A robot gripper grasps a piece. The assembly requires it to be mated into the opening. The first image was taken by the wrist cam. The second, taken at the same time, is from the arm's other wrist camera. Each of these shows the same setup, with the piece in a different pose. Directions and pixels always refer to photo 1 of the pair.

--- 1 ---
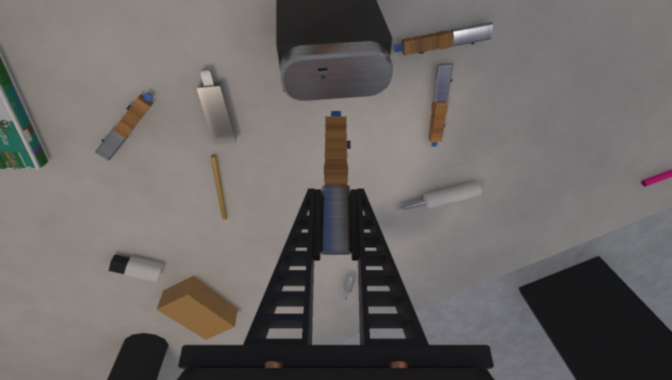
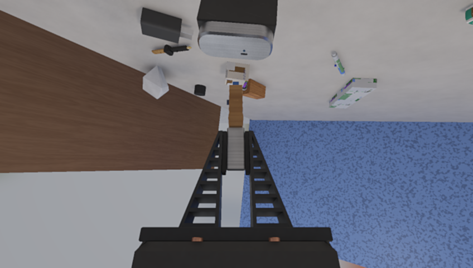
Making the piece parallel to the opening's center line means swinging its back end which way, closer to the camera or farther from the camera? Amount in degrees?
8 deg closer
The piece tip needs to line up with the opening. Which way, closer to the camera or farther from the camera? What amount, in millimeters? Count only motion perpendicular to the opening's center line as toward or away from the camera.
4.0 mm closer
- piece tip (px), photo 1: [335, 111]
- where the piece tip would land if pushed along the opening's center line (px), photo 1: [329, 75]
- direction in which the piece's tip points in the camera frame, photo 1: [0.00, -0.87, 0.50]

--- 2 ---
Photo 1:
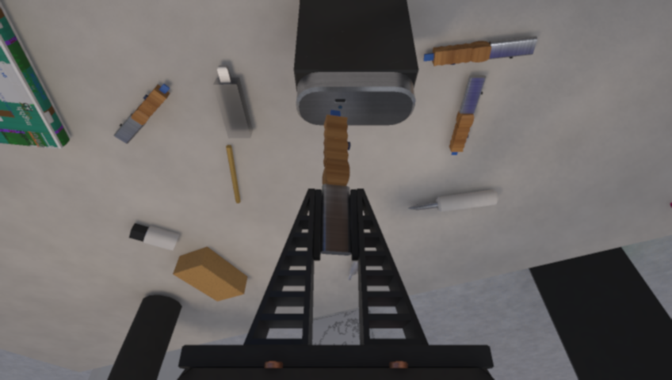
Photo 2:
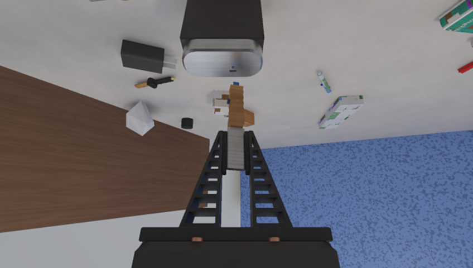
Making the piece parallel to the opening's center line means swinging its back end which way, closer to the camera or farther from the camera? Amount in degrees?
1 deg closer
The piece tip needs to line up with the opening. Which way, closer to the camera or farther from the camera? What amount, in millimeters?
2.6 mm farther
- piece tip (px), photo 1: [335, 111]
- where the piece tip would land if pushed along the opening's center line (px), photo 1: [335, 97]
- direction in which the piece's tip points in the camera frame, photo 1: [0.00, -0.87, 0.49]

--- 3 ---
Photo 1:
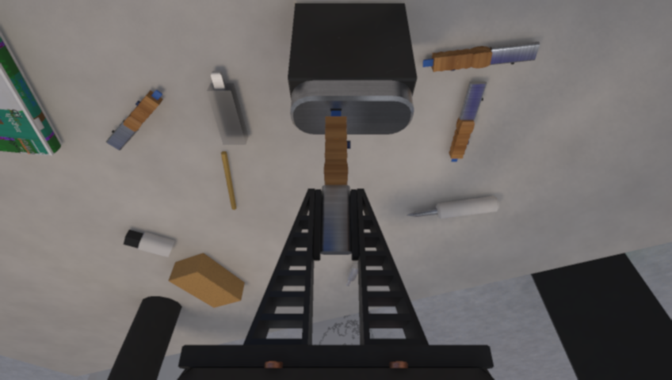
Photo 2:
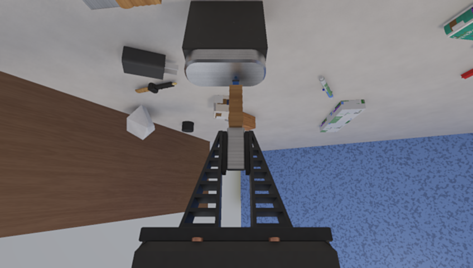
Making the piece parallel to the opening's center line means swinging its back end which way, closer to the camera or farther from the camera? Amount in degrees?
0 deg
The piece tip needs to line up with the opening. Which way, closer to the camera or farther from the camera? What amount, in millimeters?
0.0 mm
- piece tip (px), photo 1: [335, 111]
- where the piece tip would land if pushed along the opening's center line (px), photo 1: [335, 110]
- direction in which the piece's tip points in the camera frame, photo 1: [0.00, -0.87, 0.50]
